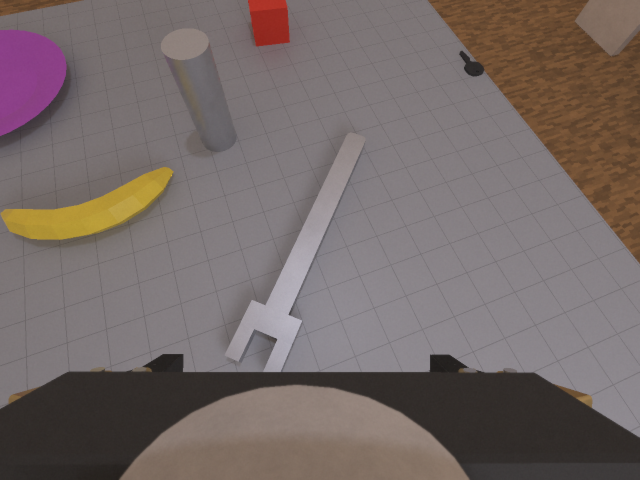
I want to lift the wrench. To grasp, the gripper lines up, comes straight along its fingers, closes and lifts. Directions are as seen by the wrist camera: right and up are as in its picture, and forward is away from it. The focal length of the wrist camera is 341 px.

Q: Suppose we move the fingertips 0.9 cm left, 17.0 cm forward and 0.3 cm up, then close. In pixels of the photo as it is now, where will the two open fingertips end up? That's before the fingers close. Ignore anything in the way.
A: (246, 294) and (362, 295)

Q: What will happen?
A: It swings in the fingers, since they grip too far from its center of mass.

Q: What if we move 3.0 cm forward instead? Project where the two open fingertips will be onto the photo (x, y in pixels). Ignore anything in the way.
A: (206, 343) and (411, 344)

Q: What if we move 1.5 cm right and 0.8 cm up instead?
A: (217, 345) and (463, 346)
